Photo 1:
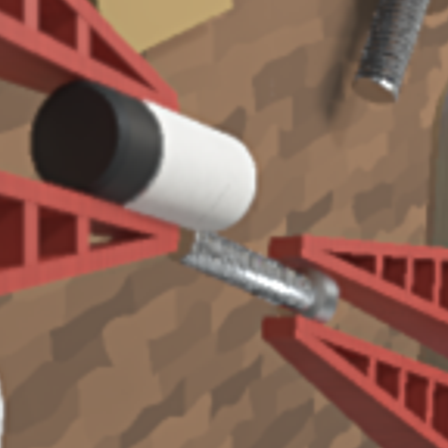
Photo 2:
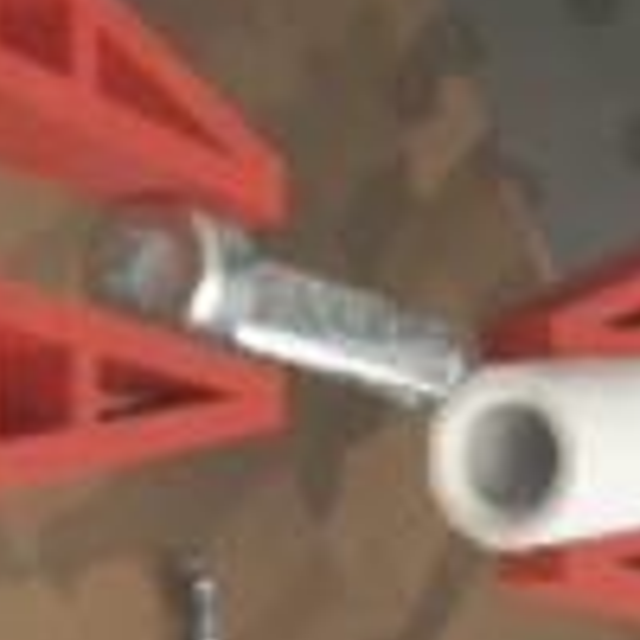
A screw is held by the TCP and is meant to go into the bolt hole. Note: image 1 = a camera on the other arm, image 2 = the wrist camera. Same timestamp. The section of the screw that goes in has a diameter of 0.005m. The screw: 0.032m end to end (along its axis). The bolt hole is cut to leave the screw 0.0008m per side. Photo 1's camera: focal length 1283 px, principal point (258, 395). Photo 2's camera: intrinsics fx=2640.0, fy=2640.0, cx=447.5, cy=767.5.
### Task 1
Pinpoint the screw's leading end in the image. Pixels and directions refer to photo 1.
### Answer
(179, 239)
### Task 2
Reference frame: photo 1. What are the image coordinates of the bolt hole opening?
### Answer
(212, 183)
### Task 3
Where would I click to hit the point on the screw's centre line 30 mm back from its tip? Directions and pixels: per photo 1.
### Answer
(305, 297)
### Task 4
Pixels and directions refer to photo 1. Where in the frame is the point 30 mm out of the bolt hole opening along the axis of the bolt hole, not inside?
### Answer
(313, 217)
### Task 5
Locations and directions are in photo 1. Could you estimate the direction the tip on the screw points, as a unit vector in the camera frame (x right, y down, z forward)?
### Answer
[-0.51, -0.16, -0.85]
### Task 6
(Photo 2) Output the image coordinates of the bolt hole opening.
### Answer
(500, 457)
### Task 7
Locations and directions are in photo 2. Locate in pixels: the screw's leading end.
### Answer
(426, 361)
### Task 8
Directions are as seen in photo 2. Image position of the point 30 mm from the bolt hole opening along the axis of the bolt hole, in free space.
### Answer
(204, 492)
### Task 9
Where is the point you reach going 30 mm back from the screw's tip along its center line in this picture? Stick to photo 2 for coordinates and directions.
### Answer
(170, 277)
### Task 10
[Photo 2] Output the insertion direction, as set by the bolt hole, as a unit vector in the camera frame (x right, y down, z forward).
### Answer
[0.51, -0.16, 0.85]
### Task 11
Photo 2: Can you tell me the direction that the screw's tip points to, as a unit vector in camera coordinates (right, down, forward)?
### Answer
[0.41, 0.00, 0.91]
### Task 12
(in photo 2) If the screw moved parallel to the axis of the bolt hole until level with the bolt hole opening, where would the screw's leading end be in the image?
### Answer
(430, 360)
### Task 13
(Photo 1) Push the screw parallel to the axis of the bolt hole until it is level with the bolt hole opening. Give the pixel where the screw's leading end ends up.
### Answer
(177, 238)
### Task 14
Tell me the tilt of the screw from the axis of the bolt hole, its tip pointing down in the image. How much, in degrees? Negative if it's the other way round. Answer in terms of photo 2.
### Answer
8.8
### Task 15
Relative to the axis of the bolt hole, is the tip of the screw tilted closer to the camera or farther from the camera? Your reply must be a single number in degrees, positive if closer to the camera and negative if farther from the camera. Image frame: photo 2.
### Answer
-6.5
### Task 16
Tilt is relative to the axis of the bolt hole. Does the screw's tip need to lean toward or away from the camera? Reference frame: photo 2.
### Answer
It needs to lean toward the camera.
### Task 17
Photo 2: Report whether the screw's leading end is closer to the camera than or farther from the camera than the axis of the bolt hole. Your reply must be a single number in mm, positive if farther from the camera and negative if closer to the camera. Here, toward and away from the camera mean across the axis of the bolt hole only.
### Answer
4.3
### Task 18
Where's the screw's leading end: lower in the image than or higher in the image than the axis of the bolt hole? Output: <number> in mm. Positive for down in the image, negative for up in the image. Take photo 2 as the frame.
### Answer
-6.0
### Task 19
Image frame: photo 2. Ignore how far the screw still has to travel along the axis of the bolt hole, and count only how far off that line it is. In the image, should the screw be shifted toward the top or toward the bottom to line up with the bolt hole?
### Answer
Toward the bottom
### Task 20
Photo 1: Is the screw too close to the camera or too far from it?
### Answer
Too far
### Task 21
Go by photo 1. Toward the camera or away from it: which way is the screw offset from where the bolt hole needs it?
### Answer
Away
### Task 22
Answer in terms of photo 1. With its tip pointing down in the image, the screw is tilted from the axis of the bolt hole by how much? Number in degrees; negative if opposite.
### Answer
-6.6
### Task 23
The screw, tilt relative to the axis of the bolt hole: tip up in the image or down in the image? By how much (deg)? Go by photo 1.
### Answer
Up, 6.6°
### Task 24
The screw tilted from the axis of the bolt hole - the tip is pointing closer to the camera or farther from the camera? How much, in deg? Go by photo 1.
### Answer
Farther, 8.7°
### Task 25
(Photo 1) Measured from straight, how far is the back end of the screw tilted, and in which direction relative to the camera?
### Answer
8.7°, toward the camera
